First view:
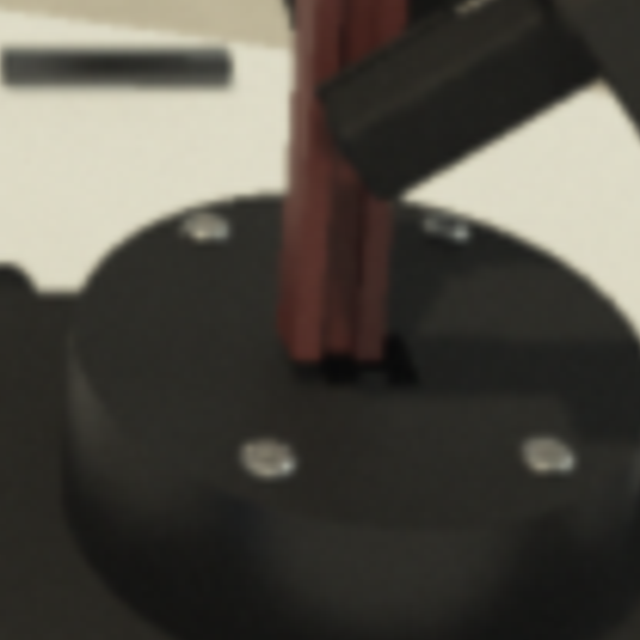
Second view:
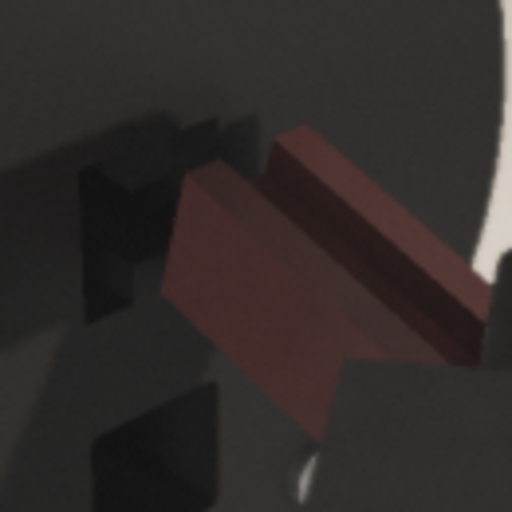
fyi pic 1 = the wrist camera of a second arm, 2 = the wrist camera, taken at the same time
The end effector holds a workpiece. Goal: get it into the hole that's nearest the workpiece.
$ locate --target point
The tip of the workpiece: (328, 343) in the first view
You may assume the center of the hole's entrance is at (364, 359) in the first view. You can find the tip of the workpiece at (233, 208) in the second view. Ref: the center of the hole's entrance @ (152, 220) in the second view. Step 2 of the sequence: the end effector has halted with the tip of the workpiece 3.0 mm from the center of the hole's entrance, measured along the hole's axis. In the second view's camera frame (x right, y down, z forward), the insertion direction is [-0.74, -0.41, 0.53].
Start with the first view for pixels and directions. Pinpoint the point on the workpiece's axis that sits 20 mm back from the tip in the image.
(336, 209)
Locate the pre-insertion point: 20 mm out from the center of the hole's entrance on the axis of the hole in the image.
(382, 242)
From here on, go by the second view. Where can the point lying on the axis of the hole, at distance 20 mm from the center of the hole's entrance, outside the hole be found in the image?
(331, 325)
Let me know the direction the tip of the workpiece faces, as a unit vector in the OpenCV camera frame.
[-0.70, -0.61, 0.38]
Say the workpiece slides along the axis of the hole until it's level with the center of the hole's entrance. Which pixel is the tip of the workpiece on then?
(208, 194)
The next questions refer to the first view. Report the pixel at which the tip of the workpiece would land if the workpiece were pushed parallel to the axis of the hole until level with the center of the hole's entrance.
(326, 360)
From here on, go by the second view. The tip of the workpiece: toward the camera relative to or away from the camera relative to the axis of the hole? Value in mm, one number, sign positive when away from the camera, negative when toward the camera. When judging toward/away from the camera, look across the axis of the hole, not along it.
4.1
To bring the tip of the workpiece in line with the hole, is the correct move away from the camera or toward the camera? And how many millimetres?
Toward, 4.1 mm
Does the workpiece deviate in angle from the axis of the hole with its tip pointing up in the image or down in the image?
Up
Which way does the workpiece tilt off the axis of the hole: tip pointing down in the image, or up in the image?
Up
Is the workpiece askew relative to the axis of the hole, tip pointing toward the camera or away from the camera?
Toward
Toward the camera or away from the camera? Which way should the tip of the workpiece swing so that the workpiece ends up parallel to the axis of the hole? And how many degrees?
Away, 9.9°
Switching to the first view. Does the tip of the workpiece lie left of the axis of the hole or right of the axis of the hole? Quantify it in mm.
Left, 5.4 mm
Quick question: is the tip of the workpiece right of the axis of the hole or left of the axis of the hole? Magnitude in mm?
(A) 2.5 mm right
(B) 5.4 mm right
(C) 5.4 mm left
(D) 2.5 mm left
C
